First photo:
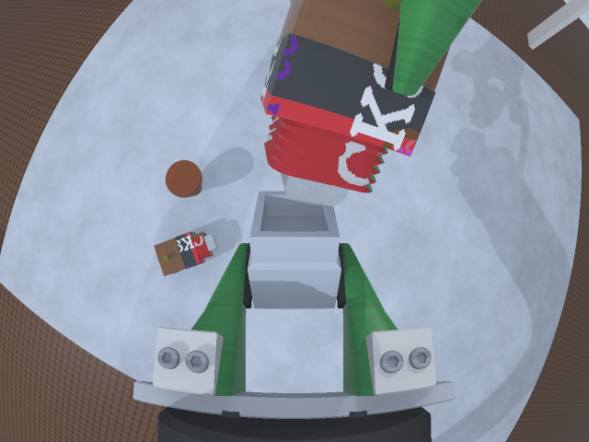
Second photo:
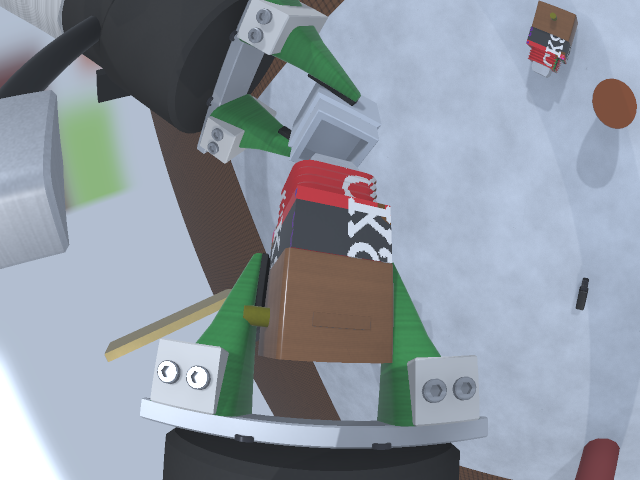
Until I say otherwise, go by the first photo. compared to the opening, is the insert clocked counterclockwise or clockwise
counterclockwise
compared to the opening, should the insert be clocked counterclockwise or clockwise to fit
clockwise
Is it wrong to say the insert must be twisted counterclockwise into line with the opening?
Yes
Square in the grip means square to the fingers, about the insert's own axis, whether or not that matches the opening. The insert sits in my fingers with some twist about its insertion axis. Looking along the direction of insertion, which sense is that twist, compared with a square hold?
Clockwise
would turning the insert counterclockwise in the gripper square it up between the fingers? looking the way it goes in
yes
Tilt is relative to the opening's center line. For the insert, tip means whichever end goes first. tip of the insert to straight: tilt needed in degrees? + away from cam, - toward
+9°
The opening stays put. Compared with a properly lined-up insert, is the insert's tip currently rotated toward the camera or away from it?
The tip is rotated 9° toward the camera.
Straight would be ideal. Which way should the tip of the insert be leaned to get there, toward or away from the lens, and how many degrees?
Away from the lens, 9°
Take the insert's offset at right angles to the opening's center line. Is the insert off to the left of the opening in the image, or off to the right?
It's off to the right.
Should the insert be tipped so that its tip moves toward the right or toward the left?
Its tip should move toward the right.
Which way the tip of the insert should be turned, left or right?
It should be turned to the right.
